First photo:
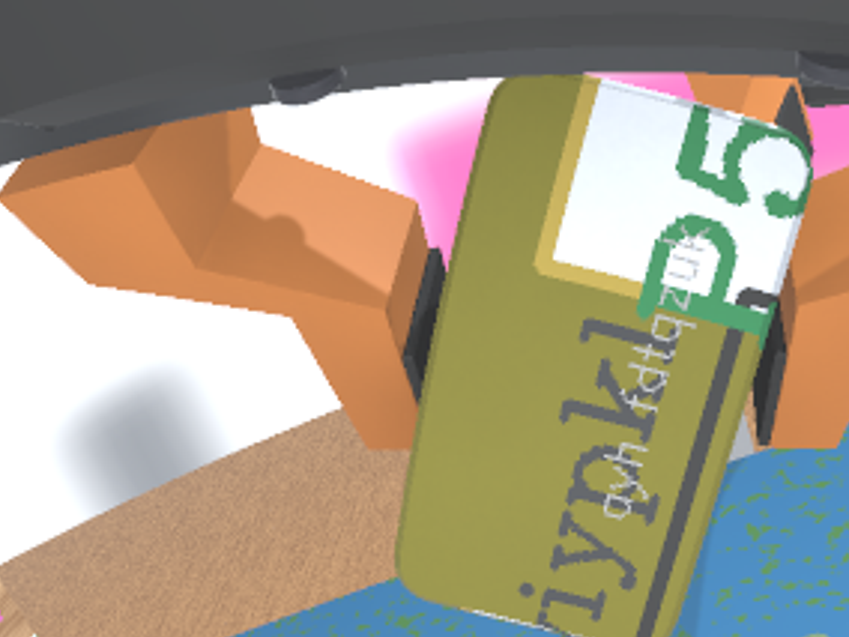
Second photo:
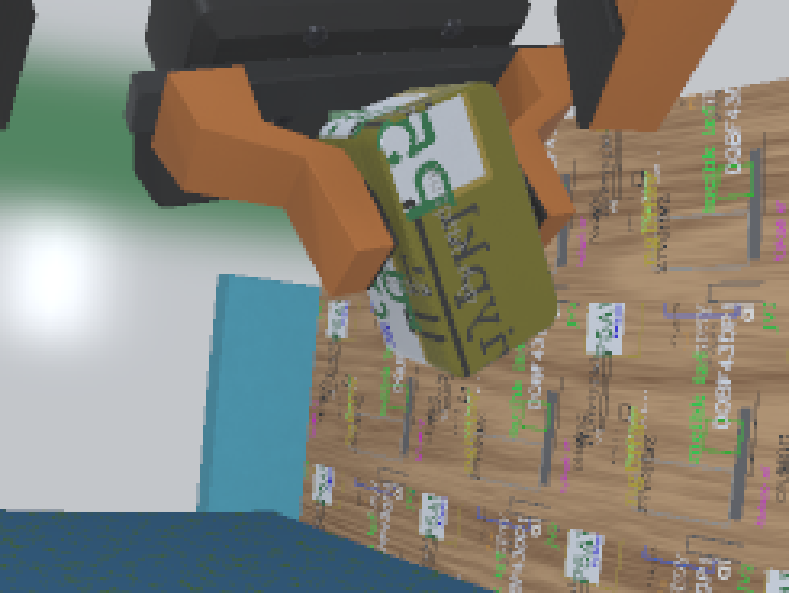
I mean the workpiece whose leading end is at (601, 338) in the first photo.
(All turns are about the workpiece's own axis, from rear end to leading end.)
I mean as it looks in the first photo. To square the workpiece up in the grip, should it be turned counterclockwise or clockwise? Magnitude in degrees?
Counterclockwise, 15°
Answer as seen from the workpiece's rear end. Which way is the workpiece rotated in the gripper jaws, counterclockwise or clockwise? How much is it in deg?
Clockwise, 15°
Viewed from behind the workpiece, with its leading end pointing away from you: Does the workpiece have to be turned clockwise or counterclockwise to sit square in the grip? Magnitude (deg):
Counterclockwise, 15°
